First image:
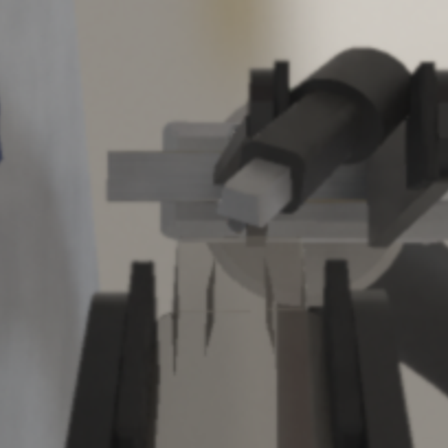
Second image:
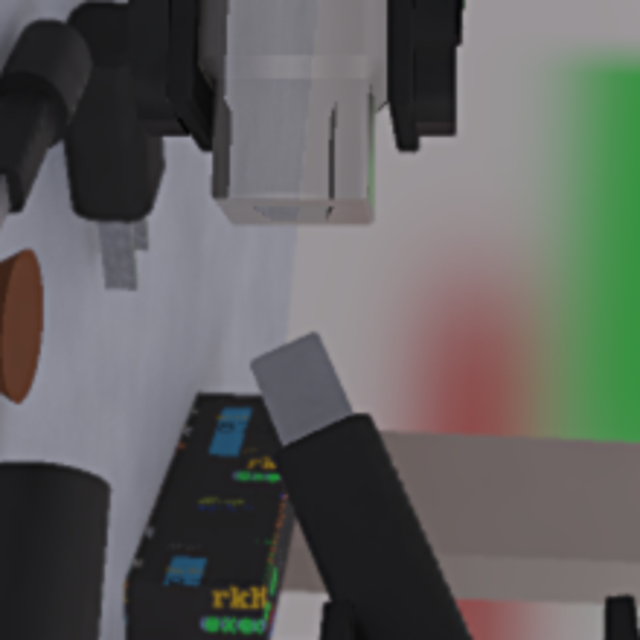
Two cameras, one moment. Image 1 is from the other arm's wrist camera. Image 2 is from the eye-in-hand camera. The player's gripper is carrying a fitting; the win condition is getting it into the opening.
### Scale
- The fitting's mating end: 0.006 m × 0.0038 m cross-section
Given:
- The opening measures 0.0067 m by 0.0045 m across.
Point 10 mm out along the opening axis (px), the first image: (239, 203)
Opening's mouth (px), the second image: (295, 212)

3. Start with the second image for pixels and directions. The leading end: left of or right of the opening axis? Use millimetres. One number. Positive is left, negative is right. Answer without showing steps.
+0.3

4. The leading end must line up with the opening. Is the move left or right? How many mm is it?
0.3 mm right
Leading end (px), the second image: (287, 354)

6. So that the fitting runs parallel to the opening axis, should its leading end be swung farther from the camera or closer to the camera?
Closer

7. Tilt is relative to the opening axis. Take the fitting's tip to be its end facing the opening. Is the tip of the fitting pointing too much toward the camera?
No
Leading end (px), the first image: (239, 206)
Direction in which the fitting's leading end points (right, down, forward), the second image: [-0.42, -0.78, 0.47]
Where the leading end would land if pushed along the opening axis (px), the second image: (291, 206)

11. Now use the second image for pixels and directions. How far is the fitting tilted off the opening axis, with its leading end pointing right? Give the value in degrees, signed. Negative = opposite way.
-21.7

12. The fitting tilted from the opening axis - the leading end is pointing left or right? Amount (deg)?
21.7° left
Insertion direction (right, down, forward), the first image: [0.03, 0.52, -0.86]

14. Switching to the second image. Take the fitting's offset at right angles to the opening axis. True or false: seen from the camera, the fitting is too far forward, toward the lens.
True

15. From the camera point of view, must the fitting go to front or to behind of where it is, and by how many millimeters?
To behind, 2.3 mm
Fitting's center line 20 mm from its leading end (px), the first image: (304, 146)
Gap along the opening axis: 12.2 mm
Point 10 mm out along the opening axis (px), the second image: (292, 331)
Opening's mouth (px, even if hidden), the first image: (239, 271)

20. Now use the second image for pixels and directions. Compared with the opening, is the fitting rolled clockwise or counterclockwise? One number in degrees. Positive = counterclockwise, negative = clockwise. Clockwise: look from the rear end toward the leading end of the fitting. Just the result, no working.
+3.5
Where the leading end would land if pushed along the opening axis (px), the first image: (239, 287)
